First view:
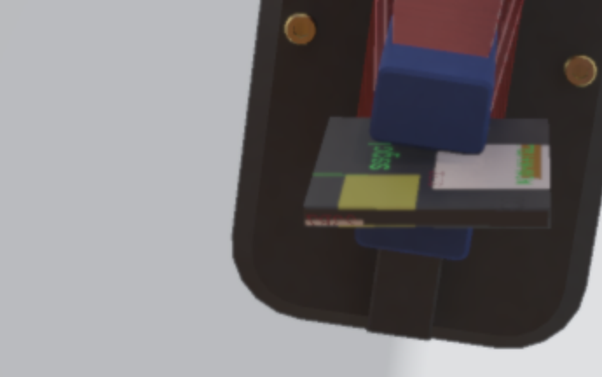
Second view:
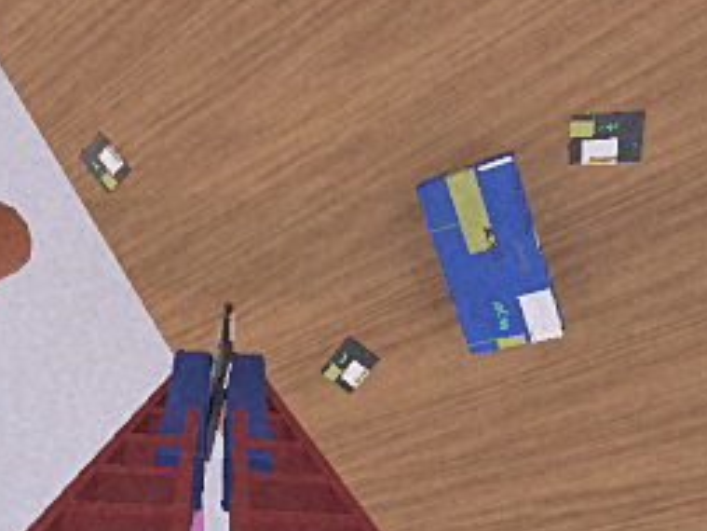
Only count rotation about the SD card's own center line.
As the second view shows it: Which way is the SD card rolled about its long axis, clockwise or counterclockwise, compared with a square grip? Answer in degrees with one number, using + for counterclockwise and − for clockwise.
-8.4
